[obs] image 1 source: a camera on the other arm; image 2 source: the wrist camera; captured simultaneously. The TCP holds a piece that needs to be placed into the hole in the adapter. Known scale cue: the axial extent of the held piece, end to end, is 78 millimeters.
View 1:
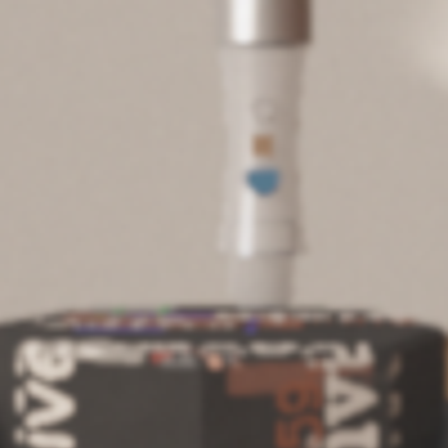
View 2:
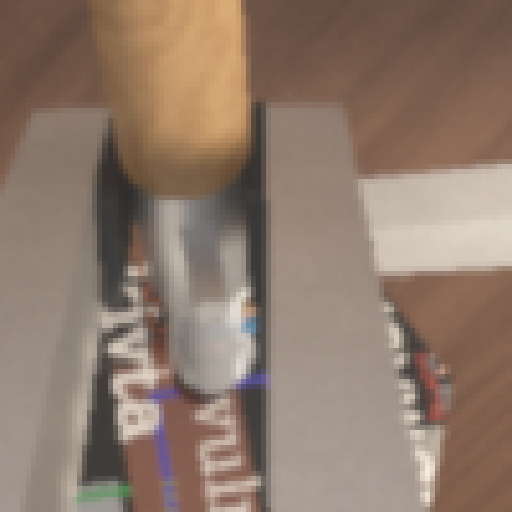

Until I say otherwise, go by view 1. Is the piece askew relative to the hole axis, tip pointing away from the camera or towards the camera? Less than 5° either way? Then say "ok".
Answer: ok
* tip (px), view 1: [262, 307]
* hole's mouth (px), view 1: [269, 323]
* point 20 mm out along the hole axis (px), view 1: [269, 127]
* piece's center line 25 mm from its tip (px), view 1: [263, 61]
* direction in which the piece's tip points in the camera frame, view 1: [0.00, 1.00, -0.05]
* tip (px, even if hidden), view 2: [213, 371]
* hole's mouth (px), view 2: [202, 373]
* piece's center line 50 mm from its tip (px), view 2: [183, 138]
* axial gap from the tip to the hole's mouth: 1.7 mm
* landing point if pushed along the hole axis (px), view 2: [214, 377]
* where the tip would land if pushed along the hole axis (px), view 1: [262, 324]

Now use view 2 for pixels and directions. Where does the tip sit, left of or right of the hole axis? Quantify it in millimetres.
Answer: right, 1.2 mm

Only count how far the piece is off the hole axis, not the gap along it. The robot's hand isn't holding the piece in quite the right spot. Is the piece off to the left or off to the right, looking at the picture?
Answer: It's off to the right.
